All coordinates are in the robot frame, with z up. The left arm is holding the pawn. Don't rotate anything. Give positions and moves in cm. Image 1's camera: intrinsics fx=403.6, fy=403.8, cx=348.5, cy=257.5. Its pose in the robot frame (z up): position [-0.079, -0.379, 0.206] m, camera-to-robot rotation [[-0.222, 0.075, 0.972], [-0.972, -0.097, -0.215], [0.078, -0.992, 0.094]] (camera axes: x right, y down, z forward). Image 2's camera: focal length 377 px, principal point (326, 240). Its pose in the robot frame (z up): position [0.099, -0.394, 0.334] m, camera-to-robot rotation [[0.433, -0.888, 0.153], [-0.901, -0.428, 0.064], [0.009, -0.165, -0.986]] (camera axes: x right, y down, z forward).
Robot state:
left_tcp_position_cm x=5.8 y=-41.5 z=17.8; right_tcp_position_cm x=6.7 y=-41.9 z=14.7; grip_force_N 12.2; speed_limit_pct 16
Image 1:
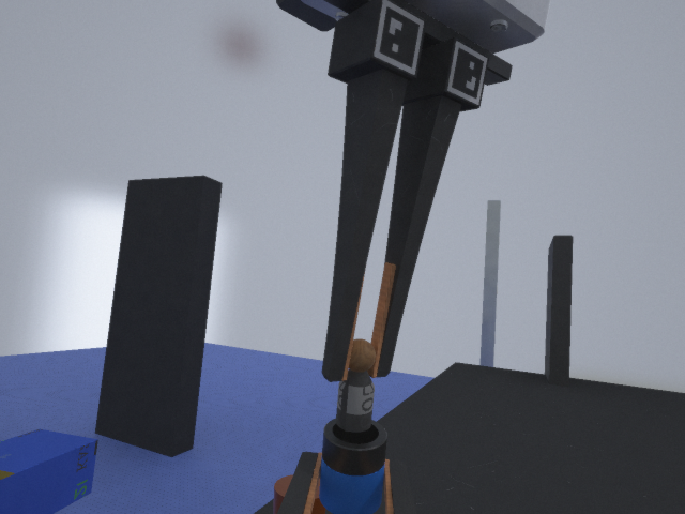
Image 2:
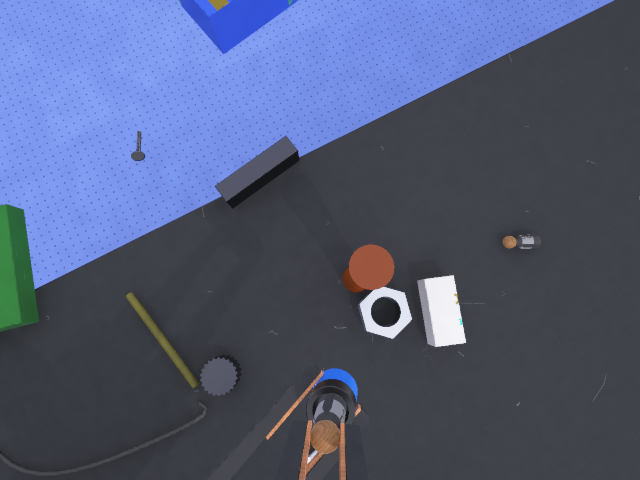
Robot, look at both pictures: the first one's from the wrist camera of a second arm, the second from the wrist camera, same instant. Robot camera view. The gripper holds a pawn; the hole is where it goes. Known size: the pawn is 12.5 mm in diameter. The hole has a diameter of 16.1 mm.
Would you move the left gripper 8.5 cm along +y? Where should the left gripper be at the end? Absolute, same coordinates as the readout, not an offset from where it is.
x=5.8 y=-33.0 z=17.8

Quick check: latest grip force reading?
12.2 N
